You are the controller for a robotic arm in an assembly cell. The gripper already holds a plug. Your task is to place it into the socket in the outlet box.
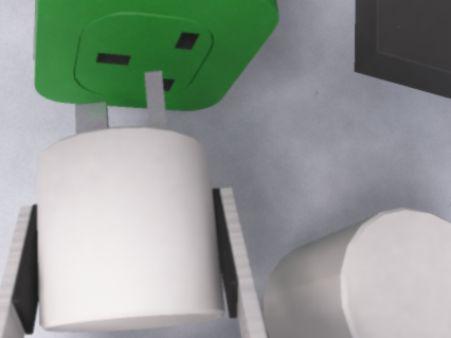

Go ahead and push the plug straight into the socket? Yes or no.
No. Turn the plug 17° clockwise, as seen from its tail end. Move the plug 6.0 mm right and 0.7 mm farther from the camera. Then push it straight in.
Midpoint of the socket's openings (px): (140, 61)
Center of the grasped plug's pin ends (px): (119, 102)
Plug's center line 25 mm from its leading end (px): (125, 193)
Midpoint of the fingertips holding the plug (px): (128, 213)
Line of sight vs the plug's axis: 62°
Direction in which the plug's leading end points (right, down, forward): [-0.08, -0.96, 0.26]
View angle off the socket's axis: 58°
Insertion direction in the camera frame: [-0.05, -0.96, 0.26]
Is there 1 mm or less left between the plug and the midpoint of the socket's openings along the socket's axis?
No
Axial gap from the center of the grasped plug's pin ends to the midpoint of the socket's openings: 12.2 mm
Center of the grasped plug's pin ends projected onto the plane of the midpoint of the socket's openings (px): (118, 61)
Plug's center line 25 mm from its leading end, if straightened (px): (123, 193)
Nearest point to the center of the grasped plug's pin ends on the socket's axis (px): (143, 102)
